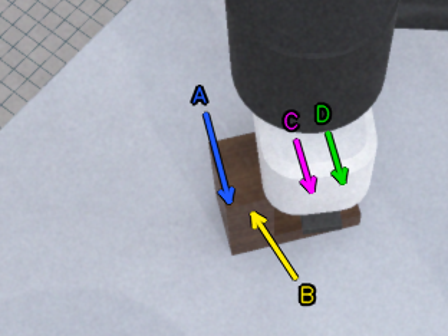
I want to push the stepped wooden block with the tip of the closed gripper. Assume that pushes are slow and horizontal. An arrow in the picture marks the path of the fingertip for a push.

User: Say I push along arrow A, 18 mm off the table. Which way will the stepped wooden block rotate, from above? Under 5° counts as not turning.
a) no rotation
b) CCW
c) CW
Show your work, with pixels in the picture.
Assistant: The push goes from (205, 114) to (229, 201).
In the picture, it goes mostly down.
The center of mass is at (263, 197). Projected to the push's height, it's at (263, 202).
The push's line passes left of the center of mass.
Pushing down, left of the center of mass, turns it counterclockwise.
Answer: b
